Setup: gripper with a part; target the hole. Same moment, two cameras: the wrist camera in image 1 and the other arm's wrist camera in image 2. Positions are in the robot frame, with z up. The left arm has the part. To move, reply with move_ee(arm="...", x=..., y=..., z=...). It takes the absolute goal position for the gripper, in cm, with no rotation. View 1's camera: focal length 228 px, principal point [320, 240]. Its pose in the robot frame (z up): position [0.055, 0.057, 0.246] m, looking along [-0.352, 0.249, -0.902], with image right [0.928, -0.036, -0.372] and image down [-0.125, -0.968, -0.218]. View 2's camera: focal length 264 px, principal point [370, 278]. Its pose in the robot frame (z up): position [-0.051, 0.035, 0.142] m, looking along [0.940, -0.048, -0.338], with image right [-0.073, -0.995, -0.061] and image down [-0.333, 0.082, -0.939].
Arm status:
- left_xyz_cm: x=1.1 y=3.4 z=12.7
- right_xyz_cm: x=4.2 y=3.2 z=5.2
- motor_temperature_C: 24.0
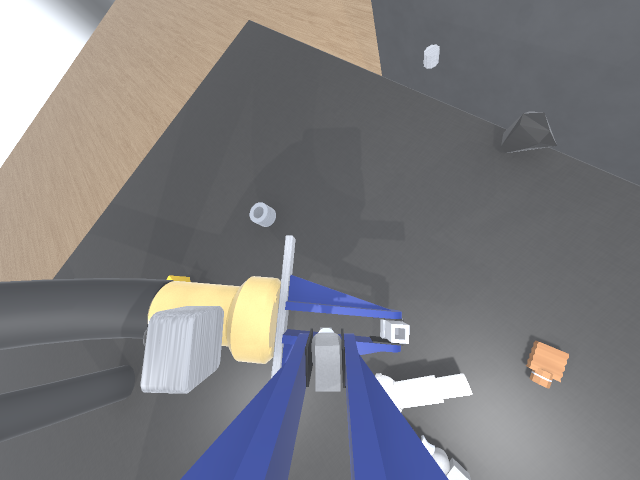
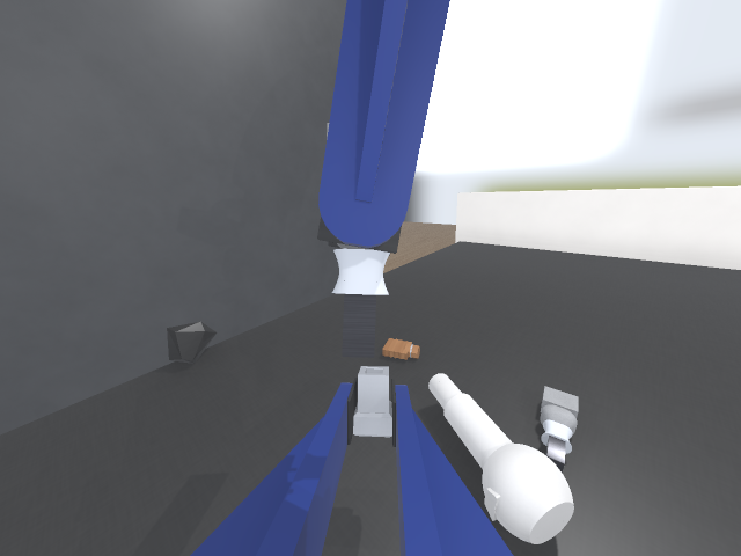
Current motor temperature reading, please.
24.0 C
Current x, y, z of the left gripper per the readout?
x=1.1 y=3.4 z=12.7
